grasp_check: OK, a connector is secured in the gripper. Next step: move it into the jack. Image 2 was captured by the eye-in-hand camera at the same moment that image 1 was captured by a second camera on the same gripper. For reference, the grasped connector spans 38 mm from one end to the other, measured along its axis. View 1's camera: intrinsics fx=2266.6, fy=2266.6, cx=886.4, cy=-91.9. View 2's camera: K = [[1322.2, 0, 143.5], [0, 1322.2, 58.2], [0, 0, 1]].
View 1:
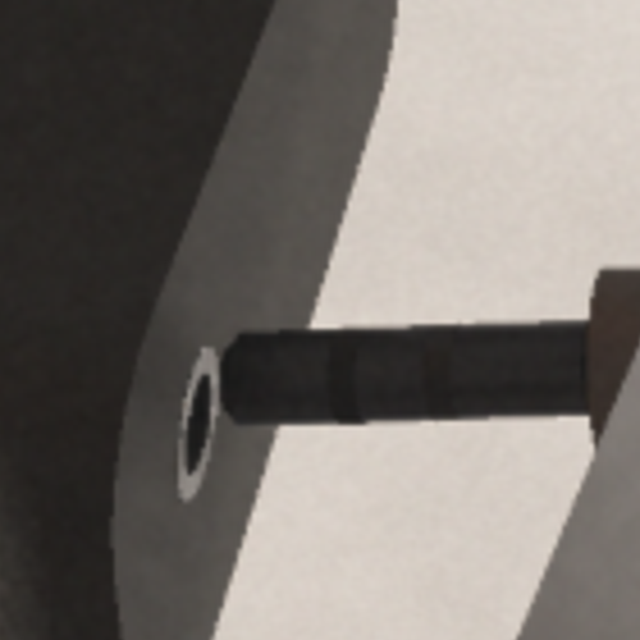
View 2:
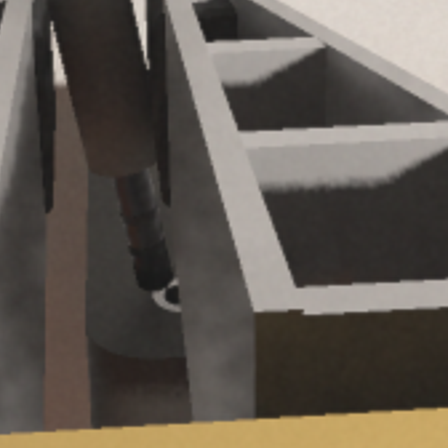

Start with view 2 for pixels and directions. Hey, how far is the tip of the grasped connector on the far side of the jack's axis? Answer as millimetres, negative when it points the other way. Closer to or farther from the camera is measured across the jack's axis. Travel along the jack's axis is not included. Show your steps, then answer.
View 2: tip at [156, 284], jack at [183, 295]
View 1: tip at [229, 379], jack at [197, 423]
Let g be the gap along the axis, d the offset away from view 2's camera, and s the offset to the right in view 2
s ≈ -2.5 mm
In view 2 it looks 1.0 mm out along the axis: 0.83 g + 0.55 d + 0.01 s = 1.0
In view 1 it looks -1.7 mm across the axis (down is positive): -0.72 d + 0.69 s = -1.7
Solving: g = 1.3 mm, d = 0.0 mm
Final answer: 0.0
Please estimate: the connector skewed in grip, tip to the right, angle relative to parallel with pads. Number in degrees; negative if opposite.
+10
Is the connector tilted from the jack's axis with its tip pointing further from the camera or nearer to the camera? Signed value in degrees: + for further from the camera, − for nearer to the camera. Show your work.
If it were straight, the connector would be seen about 57° from end-on
It's seen about 57° from end-on
Its rear end leans 57 - 57 = 0°
Final answer: 0
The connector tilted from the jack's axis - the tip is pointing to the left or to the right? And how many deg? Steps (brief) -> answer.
Tip at [156, 284]
20 mm back along its center line: [112, 98]
If it were straight, that would be at [150, 93]
The difference has a component of 37.8 px to the left
At about 11.22 px/mm, that's 37.8 / 11.22 = 3.4 mm
Its rear end leans asin(3.4 / 20) = 10° that way, so its tip points to the right
Final answer: right, 10 deg
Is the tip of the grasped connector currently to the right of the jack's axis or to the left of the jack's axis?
left
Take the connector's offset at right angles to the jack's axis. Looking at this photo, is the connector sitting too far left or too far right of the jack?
It's sitting too far left.
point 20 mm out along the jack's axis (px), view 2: [178, 105]
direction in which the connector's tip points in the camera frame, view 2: [0.20, 0.90, 0.39]
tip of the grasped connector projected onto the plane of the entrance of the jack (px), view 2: [157, 296]
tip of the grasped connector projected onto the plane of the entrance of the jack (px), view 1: [193, 376]
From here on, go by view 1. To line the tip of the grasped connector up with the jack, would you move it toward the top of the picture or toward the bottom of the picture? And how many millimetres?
down, 1.7 mm
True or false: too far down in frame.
False
